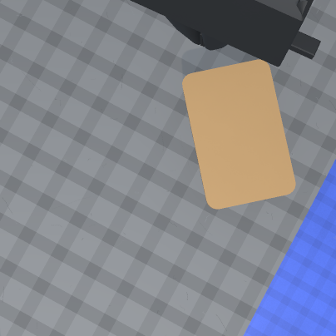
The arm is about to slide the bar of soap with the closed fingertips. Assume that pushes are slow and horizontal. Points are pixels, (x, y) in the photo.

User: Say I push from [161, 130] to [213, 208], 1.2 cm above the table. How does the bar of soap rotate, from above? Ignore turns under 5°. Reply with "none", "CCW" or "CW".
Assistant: CCW
